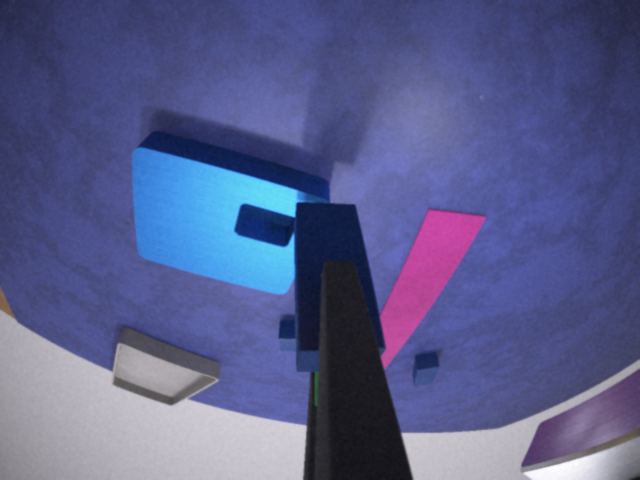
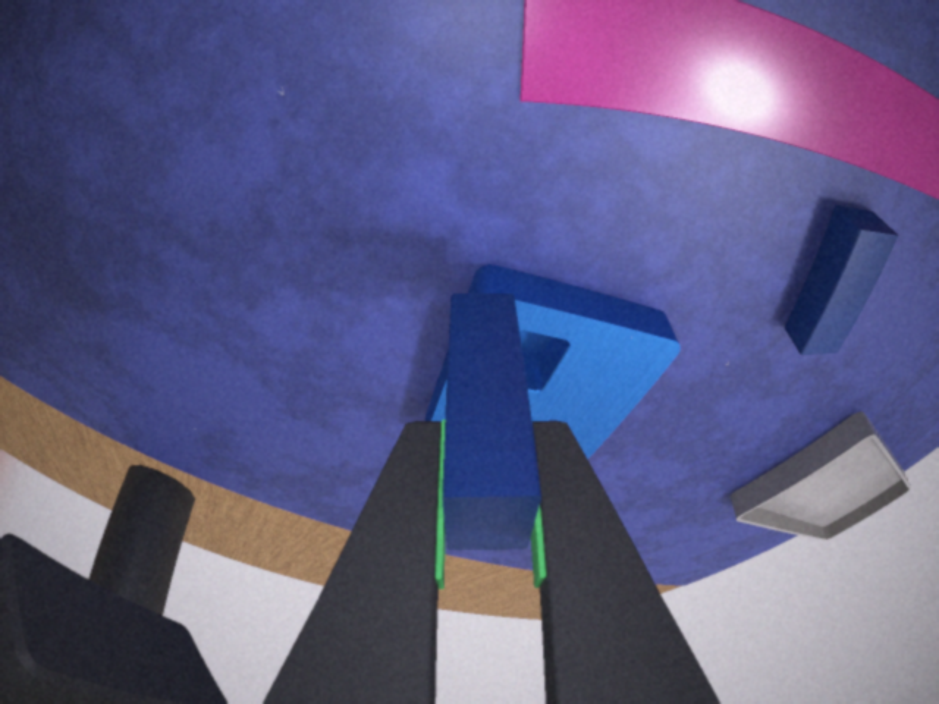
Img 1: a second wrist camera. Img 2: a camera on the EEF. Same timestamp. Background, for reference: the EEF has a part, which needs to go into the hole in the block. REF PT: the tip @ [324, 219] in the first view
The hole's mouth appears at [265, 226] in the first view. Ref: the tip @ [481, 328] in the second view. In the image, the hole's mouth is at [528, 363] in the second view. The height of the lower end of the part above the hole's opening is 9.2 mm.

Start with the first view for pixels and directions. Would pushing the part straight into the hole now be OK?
No. Tilt the part's back end 4° left, pivoting on its tip. Twist it 16° clockwise, as seen from its back end. Move the part 21 mm left and 15 mm away from the camera. Then slide it straight in.
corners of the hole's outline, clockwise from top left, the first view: [241, 202], [299, 219], [286, 248], [233, 233]
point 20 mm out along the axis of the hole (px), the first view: [258, 265]
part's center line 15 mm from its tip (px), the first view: [327, 251]
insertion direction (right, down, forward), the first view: [0.00, -0.70, 0.71]
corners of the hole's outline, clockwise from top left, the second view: [514, 329], [572, 342], [541, 392], [488, 382]
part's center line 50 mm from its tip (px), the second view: [489, 522]
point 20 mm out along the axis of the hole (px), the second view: [534, 419]
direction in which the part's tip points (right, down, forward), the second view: [-0.01, -0.67, 0.75]
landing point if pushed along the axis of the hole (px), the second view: [481, 304]
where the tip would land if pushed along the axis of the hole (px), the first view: [323, 202]
